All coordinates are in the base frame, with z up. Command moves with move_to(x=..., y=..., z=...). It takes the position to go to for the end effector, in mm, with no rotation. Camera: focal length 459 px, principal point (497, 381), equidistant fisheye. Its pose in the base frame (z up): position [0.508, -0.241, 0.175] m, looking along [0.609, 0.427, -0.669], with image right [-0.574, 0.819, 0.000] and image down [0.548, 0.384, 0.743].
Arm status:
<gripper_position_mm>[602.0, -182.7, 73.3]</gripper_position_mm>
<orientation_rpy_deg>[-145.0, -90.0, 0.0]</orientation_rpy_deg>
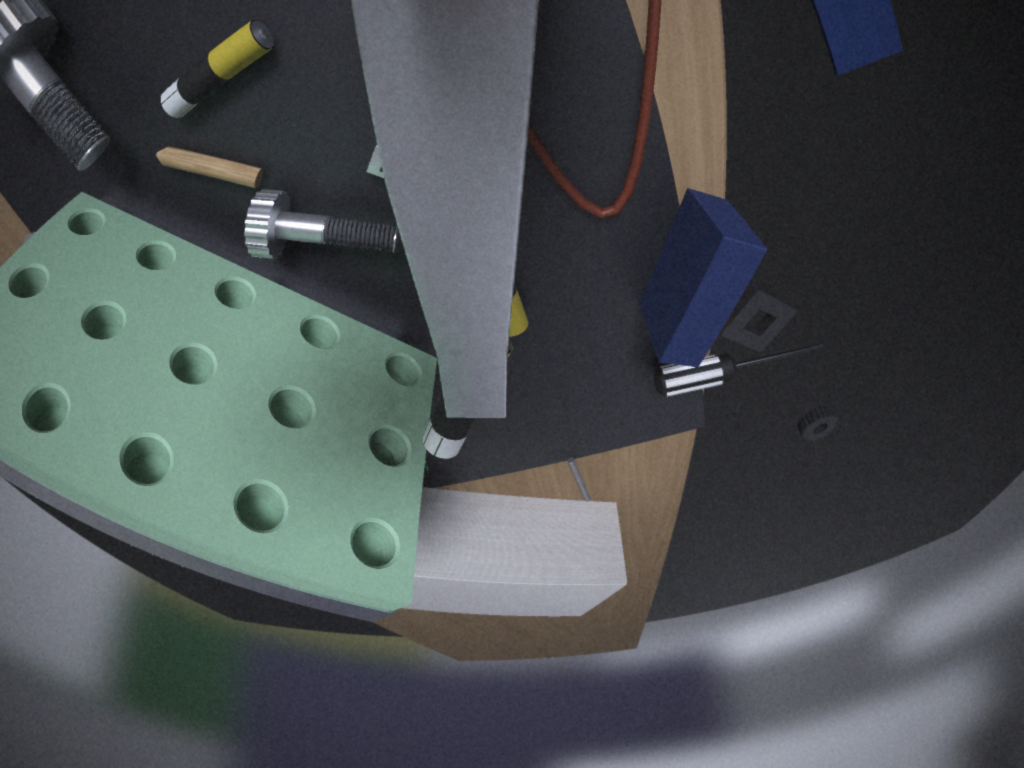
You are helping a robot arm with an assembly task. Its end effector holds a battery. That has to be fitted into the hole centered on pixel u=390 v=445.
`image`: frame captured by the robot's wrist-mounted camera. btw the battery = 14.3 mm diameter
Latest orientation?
[-145.0, -90.0, 0.0]
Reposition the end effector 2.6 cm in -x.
move_to(x=576.0, y=-182.7, z=73.3)
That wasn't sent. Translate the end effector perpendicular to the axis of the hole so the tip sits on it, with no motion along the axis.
move_to(x=602.0, y=-197.3, z=72.3)
